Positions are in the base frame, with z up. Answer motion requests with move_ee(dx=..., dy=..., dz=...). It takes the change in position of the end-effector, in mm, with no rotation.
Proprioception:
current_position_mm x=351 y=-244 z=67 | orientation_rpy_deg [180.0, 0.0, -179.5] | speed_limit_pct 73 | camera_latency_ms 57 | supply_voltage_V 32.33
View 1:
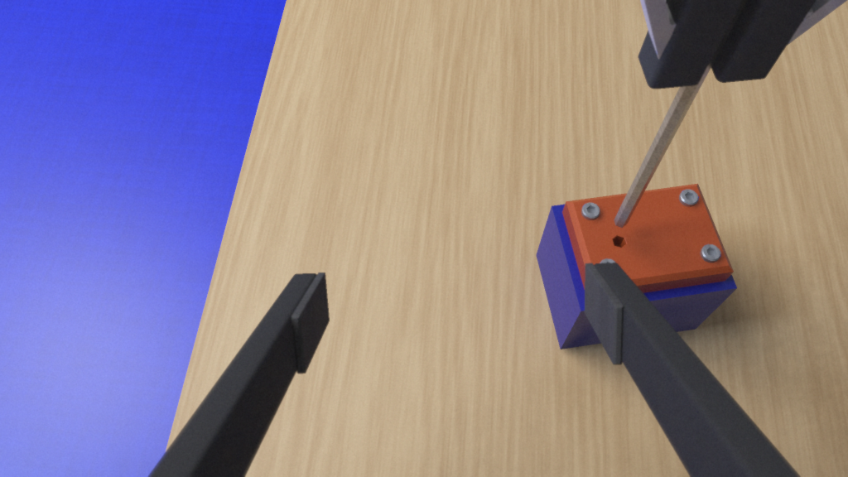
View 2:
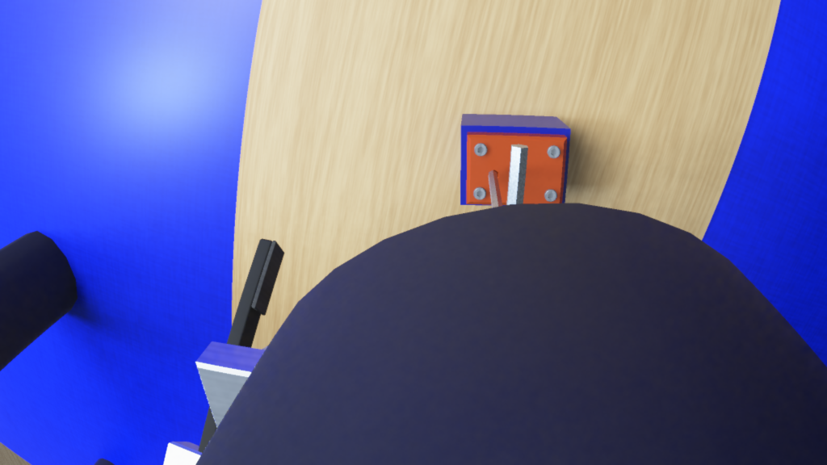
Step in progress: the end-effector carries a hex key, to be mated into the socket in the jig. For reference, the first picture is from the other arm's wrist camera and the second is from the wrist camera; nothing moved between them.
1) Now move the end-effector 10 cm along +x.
move_ee(dx=100, dy=0, dz=0)
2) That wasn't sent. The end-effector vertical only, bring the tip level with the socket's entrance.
move_ee(dx=0, dy=0, dz=-7)
